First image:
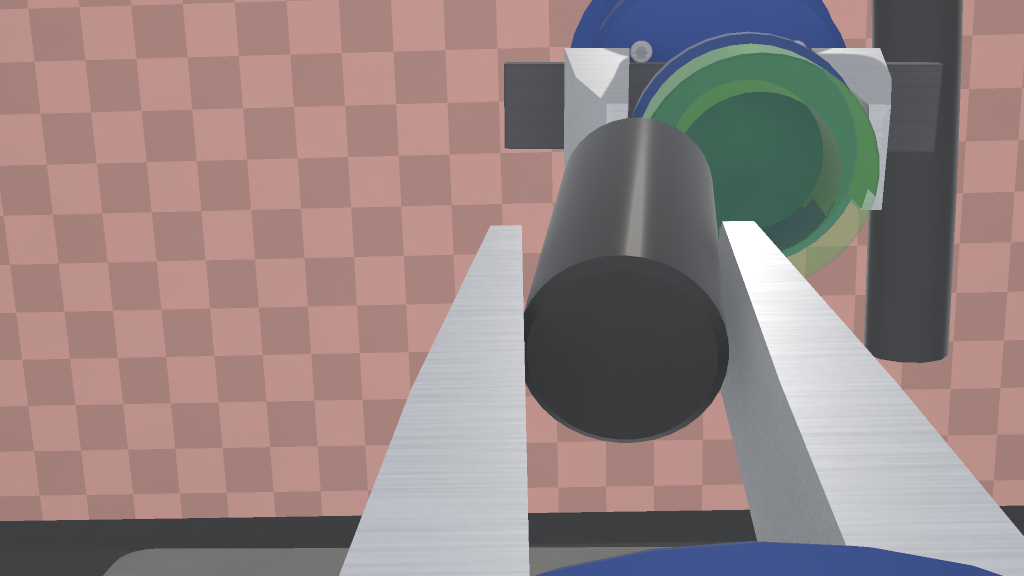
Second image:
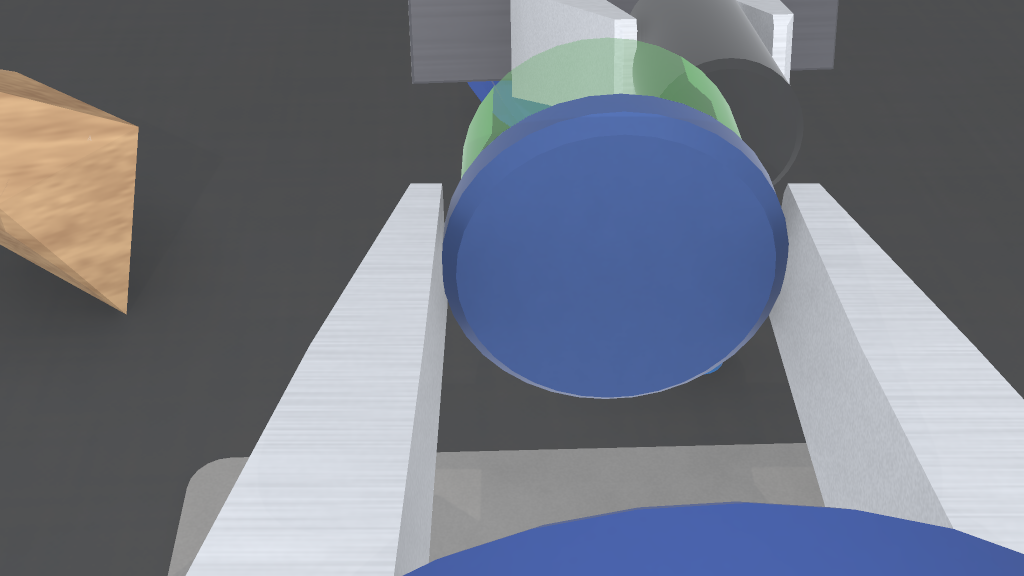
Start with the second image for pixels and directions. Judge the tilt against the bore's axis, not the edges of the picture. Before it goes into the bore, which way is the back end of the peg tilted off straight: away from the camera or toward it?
The back end is tilted 8° away from the camera.

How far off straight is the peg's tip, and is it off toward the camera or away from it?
8°, toward the camera

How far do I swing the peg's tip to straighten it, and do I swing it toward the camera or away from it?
8°, away from the camera

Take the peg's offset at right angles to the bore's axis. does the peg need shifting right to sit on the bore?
no

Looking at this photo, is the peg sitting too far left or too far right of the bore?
It's sitting too far right.

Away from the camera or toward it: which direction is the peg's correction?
Toward the camera.

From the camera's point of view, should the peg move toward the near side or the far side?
Toward the near side.
